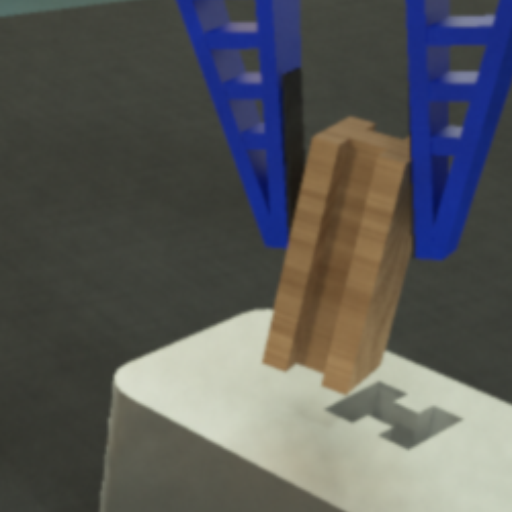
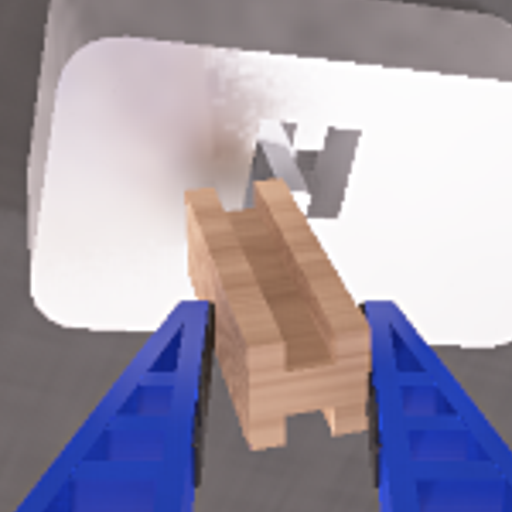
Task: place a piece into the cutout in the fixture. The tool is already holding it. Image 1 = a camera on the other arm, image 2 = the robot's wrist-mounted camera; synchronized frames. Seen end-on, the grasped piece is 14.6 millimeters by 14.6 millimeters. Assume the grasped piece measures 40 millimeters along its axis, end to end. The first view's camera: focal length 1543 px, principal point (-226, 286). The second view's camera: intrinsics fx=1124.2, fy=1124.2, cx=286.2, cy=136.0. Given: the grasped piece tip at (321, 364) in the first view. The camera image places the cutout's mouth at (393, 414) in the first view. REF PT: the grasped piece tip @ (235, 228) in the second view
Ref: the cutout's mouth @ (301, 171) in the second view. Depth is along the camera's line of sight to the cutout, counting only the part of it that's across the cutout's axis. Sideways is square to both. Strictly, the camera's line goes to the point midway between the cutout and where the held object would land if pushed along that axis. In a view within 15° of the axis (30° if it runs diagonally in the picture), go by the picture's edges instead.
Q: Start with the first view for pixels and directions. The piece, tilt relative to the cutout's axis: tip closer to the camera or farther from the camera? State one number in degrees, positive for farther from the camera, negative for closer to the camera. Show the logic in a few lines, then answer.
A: If it were straight, the piece would be seen about 63° from end-on
It's seen about 64° from end-on
Its tail end leans 64 - 63 = 1° farther from the camera, so its tip points closer to the camera
Final answer: -1
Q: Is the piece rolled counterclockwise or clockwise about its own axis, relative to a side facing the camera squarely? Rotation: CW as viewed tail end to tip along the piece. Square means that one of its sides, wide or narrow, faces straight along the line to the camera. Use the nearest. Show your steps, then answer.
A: Across its tip, its midline runs from (280, 349) to (363, 380)
Square to the camera, that would run from (276, 353) to (366, 375)
So it's rolled about 18° clockwise
Final answer: Clockwise
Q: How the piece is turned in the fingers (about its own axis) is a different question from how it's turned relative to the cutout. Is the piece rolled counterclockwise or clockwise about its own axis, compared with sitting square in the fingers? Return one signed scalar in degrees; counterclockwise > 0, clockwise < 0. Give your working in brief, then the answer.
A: Across its tip, its midline runs from (280, 349) to (363, 380)
Square in the fingers, that would run from (280, 348) to (363, 380)
So it's rolled about 0°
Final answer: 0
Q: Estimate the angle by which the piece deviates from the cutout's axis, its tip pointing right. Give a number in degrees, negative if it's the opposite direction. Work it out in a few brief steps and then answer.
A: Tip at (321, 364)
30 mm back along its center line: (362, 198)
If it were straight, that would be at (351, 198)
The difference has a component of 10.9 px right
At about 6.74 px/mm, that's 10.9 / 6.74 = 1.6 mm
Its tail end leans asin(1.6 / 30) = 3° that way, so its tip points left
Final answer: -3
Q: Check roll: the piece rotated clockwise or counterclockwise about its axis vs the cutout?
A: Counterclockwise
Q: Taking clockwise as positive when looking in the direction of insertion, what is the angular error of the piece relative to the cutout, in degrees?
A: -12°
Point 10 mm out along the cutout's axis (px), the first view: (404, 361)
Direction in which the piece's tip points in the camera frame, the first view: [-0.06, 0.90, 0.44]
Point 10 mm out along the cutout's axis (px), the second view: (317, 203)
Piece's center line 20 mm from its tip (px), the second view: (268, 299)
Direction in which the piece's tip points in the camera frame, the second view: [-0.26, -0.40, 0.88]
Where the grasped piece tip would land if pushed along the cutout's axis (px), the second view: (227, 204)
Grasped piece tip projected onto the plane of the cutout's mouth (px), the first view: (314, 401)
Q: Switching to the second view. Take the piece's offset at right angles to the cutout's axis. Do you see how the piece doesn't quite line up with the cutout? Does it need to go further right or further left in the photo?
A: It needs to go further right.
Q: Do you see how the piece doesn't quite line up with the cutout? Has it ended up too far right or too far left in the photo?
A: It's ended up too far left.
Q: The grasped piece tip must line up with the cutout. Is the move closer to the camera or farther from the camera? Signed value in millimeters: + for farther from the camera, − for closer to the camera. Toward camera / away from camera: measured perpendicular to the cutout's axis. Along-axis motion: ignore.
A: -0.4
